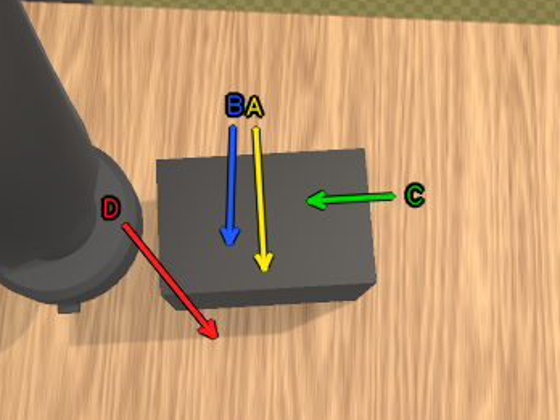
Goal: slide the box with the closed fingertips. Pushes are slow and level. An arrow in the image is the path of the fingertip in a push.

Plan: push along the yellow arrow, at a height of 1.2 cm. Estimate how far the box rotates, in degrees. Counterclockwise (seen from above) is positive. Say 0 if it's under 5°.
0
